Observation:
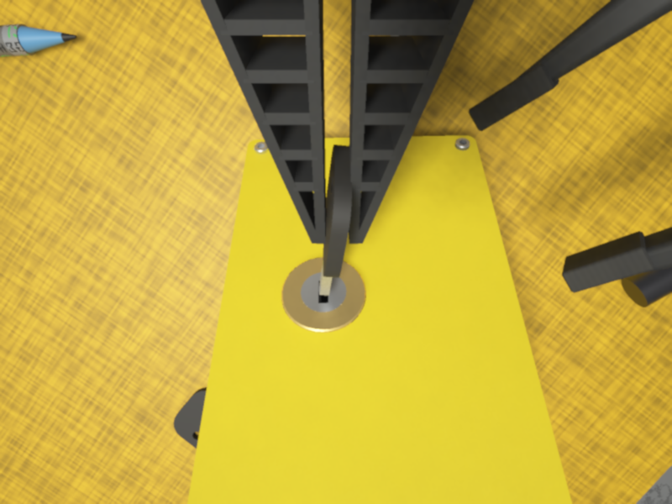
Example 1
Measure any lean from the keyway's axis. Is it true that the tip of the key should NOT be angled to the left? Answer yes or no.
yes
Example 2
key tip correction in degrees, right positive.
9
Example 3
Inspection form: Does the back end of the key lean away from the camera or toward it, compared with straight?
The back end leans 7° away from the camera.
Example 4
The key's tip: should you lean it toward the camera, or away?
away
